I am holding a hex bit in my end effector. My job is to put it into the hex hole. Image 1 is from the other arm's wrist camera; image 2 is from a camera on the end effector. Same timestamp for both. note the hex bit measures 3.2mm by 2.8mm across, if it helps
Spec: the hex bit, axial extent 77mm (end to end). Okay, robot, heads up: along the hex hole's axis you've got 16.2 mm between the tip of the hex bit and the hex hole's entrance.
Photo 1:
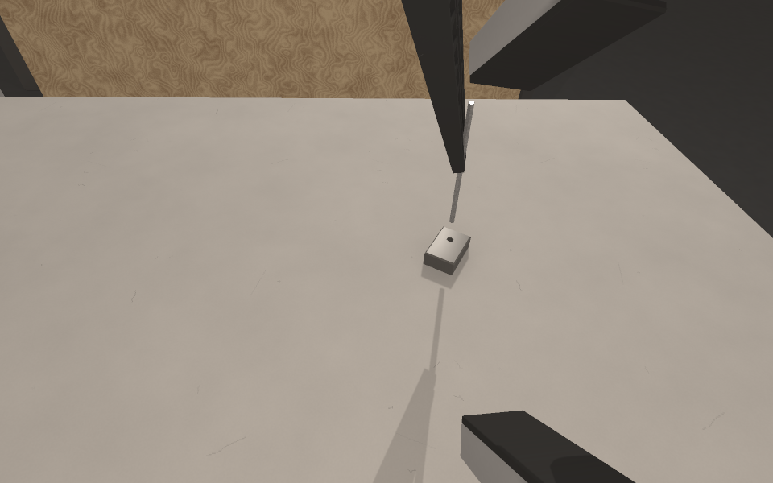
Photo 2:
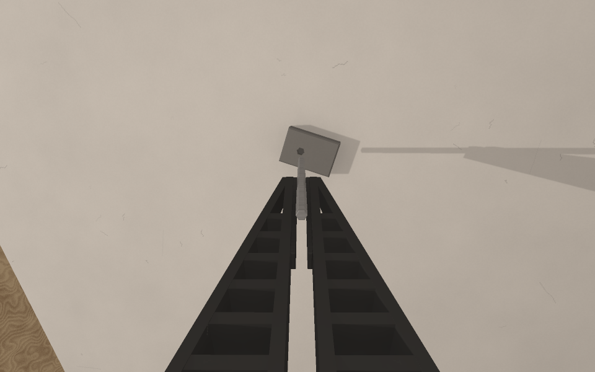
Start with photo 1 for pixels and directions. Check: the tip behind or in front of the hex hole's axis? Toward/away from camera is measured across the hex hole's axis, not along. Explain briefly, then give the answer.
Tip at (451, 221), hex hole at (450, 239)
Gap along the axis ≈ 16.2 mm
Pushed straight in, it lands at (447, 241)
Its miss has a component of 2.3 px toward the viewer
Scale that way ≈ 1.09 px/mm
Offset = 2.3 / 1.09 = 2.1 mm
Final answer: in front

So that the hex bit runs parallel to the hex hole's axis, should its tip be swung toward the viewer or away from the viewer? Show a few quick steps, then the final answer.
Tip at (451, 221)
50 mm back along its center line: (463, 151)
If it were straight, that would be at (466, 146)
The difference has a component of 5.5 px toward the viewer
At about 1.03 px/mm, that's 5.5 / 1.03 = 5.3 mm
Its back end leans asin(5.3 / 50) = 6° that way, so its tip points away from the viewer
Final answer: toward

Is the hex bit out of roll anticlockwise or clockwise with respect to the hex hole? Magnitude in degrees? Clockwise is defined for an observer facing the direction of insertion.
Hard to tell from this view: probably between 12 deg clockwise and 27 deg anticlockwise. I'd look again from closer, or from another side.

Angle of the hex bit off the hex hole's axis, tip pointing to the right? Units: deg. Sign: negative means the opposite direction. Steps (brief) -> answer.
Tip at (451, 221)
50 mm back along its center line: (463, 151)
If it were straight, that would be at (466, 146)
The difference has a component of 2.3 px to the left
At about 2.02 px/mm, that's 2.3 / 2.02 = 1.1 mm
Its back end leans asin(1.1 / 50) = 1° that way, so its tip points to the right
Final answer: 1

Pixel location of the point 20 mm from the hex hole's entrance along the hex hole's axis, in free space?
(455, 214)

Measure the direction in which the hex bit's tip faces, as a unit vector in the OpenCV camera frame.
[0.01, 0.65, 0.76]

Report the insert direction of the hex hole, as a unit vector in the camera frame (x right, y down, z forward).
[-0.04, 0.72, 0.70]

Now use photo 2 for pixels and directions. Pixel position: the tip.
(301, 159)

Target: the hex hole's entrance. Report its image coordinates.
(300, 151)

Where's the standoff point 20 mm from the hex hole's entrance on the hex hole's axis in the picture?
(296, 157)

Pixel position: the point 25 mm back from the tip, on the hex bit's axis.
(301, 171)

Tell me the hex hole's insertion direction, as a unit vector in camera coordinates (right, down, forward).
[0.12, -0.26, 0.96]

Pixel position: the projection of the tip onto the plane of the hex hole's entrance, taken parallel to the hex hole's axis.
(304, 154)

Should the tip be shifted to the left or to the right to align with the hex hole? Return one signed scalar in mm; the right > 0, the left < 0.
-2.1

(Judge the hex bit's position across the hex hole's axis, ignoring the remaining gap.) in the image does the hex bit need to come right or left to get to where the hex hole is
left
